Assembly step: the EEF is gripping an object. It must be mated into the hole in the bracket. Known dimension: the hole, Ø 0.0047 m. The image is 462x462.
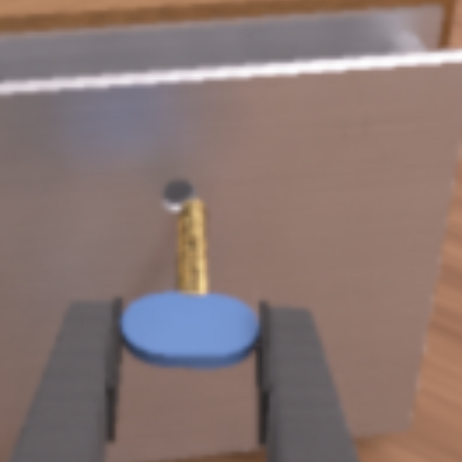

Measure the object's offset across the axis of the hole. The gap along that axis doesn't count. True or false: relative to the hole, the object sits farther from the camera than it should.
True
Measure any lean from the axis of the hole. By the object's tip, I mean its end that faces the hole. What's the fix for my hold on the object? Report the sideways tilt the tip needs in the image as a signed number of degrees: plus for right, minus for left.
-12°
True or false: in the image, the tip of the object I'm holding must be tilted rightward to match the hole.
False
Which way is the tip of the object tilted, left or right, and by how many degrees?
Right, 12 degrees
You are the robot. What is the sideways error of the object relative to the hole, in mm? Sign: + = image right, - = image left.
+1 mm
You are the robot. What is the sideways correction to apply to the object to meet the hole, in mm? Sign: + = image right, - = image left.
-1 mm
